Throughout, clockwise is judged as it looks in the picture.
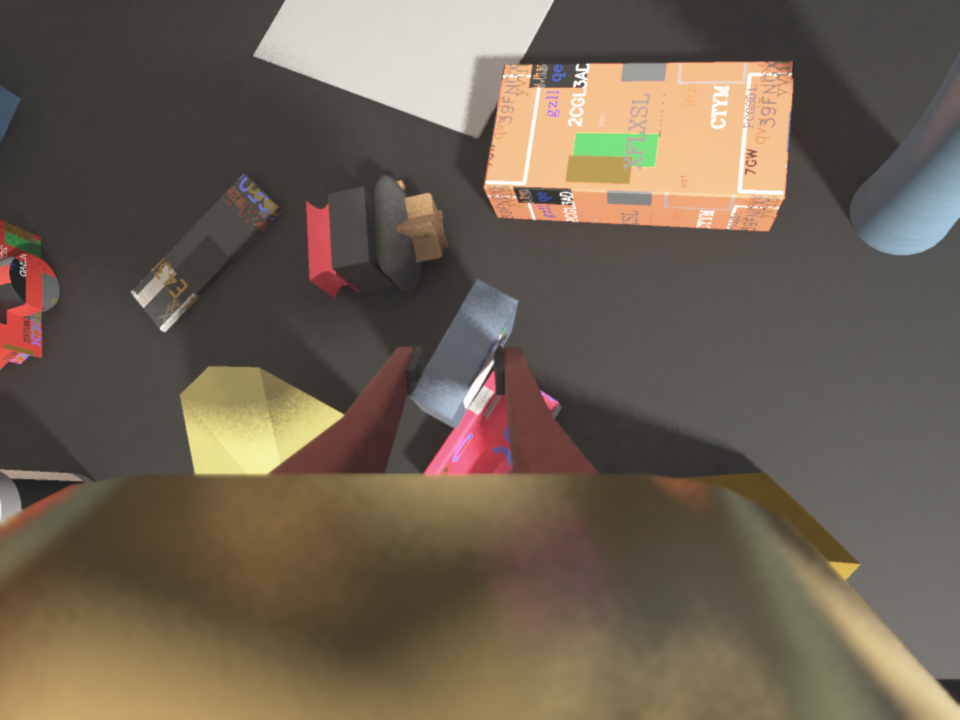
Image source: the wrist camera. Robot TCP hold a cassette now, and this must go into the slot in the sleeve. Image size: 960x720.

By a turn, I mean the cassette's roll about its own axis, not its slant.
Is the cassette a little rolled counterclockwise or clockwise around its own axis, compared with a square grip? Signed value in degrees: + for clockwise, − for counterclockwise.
+29
